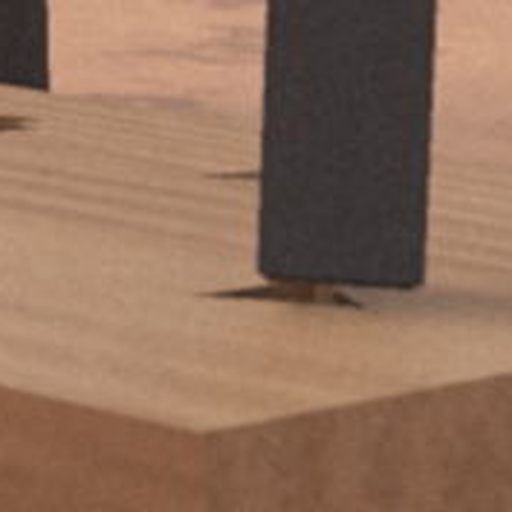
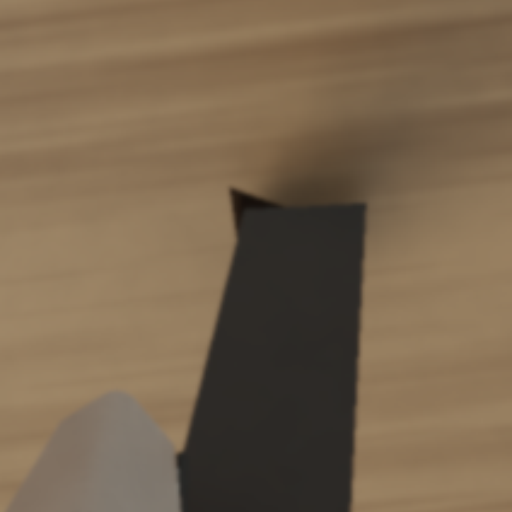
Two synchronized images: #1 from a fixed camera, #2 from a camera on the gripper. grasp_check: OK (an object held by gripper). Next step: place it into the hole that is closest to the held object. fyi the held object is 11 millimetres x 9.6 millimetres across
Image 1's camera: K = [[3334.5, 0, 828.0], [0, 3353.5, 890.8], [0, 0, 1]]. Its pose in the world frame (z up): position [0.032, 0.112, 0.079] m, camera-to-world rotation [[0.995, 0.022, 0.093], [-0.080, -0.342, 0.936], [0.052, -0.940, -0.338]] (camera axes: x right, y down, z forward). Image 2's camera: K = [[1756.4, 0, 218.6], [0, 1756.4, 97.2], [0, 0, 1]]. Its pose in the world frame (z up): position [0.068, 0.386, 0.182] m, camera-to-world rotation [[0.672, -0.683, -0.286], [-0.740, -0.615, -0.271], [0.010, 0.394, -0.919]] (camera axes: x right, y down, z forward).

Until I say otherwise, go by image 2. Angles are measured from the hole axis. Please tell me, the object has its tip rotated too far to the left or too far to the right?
Too far to the right.
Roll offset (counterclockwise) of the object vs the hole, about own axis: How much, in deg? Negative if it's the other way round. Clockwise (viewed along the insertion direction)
28.1
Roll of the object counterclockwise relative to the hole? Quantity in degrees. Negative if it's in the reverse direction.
28.1
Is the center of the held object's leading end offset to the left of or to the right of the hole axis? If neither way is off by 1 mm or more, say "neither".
Right
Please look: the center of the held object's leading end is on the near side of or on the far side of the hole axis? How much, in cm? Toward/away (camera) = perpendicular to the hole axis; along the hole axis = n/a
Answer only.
0.0 cm
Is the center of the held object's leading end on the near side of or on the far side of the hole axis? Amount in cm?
0.0 cm
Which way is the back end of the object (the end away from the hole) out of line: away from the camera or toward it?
Toward it
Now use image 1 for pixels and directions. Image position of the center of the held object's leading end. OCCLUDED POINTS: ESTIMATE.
(328, 285)
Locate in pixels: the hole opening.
(291, 293)
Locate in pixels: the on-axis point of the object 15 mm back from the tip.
(337, 45)
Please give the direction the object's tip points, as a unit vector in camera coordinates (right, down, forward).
[-0.07, 0.98, 0.17]
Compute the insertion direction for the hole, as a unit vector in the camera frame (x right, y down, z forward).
[-0.05, 0.94, 0.34]
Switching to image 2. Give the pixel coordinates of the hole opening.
(272, 237)
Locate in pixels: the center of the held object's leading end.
(308, 237)
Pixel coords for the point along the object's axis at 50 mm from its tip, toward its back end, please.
(270, 507)
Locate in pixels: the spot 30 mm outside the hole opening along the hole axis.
(287, 423)
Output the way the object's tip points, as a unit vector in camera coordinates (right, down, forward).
[0.10, -0.26, 0.96]
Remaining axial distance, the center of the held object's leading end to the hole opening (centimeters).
0.1 cm
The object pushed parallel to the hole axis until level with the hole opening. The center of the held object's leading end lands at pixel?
(307, 232)
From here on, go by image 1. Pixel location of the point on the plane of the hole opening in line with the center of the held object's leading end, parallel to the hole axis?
(328, 300)
